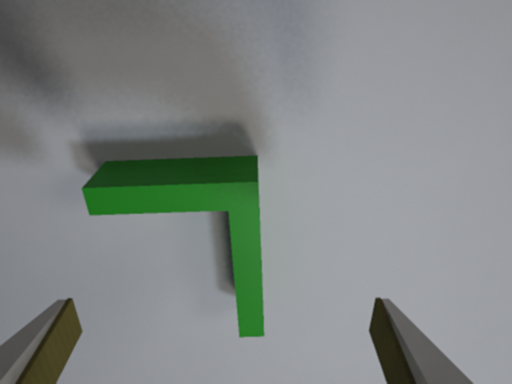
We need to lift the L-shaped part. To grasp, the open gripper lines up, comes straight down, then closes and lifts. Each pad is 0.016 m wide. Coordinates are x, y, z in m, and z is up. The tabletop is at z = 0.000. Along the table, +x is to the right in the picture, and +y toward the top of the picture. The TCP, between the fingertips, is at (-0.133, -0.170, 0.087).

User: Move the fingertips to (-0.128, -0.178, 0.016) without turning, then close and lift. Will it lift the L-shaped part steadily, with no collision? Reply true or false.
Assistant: true
